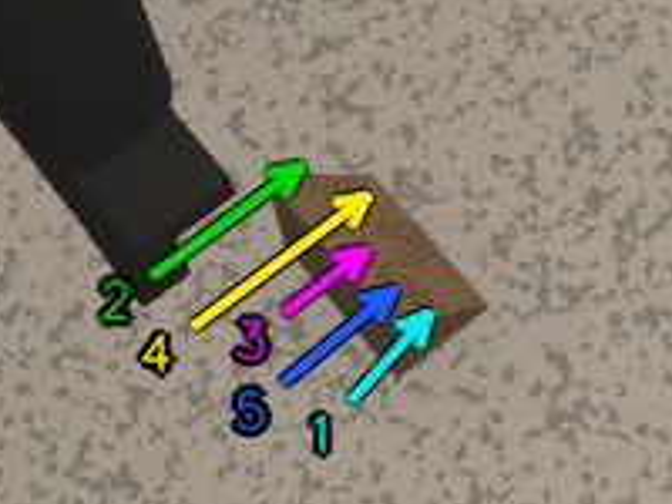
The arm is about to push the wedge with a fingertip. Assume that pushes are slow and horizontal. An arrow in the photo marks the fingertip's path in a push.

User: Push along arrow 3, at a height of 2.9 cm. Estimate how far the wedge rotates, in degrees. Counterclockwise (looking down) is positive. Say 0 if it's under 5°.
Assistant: 0
